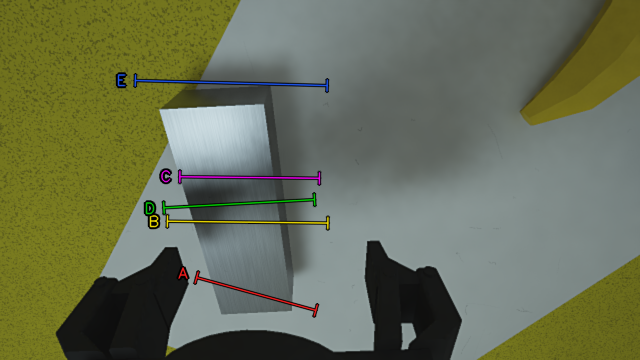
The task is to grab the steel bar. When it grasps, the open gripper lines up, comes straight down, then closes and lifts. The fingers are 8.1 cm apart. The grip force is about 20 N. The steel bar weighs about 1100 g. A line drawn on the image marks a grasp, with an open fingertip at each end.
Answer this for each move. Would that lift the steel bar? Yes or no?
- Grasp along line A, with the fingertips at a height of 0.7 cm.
No
